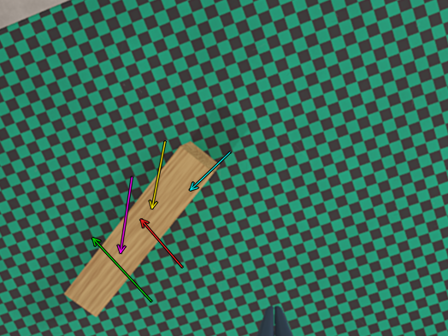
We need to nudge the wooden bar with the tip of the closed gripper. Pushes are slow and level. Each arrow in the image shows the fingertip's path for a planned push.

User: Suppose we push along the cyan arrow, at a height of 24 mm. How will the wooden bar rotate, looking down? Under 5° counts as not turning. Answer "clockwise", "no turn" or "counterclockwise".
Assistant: no turn
